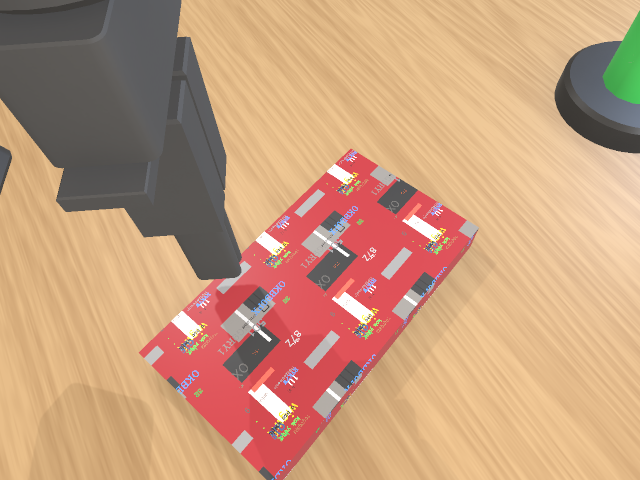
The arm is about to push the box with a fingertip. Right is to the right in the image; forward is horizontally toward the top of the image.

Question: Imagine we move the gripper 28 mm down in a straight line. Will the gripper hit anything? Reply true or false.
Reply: true
